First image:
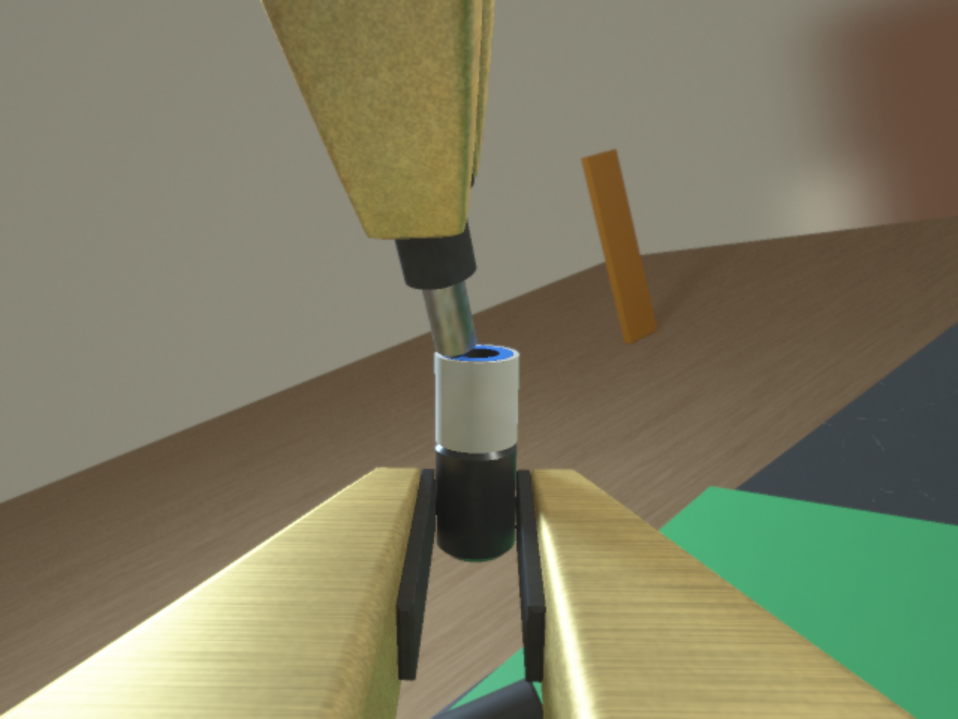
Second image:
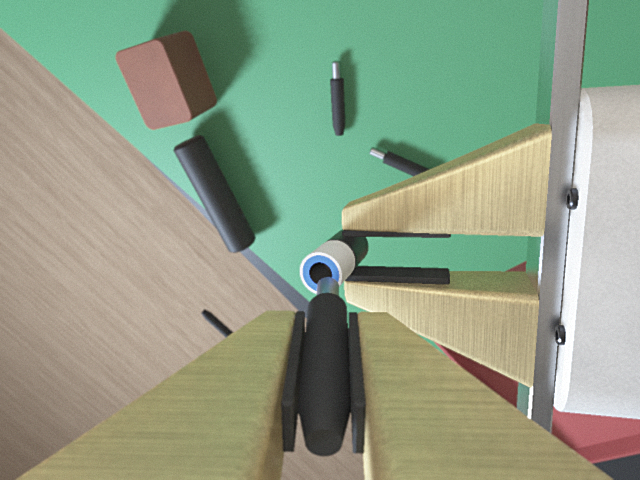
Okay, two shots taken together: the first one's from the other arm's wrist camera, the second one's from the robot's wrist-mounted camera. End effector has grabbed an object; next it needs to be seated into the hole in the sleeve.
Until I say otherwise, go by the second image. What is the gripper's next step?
Swing the object's back end 18° to the left and 9° toward the top of the picture, pivoting on its leading end. Move the object 2.3 mm to the left and 2.4 mm toward the top of the picture. Then guide it straight in.
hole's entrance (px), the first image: (477, 353)
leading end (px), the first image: (457, 350)
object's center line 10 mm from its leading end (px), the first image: (442, 280)
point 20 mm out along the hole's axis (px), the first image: (478, 199)
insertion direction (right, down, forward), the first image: [-0.01, 0.97, 0.22]
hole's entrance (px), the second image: (320, 273)
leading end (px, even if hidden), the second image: (328, 285)
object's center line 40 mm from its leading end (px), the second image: (324, 404)
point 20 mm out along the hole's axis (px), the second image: (288, 303)
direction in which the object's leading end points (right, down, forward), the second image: [0.03, -0.42, 0.91]
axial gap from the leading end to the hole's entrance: 0.8 mm
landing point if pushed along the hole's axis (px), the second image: (329, 284)
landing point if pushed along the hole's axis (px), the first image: (457, 356)
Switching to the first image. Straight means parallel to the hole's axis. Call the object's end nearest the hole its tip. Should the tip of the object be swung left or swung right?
It should be swung left.
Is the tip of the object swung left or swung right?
It's swung right.
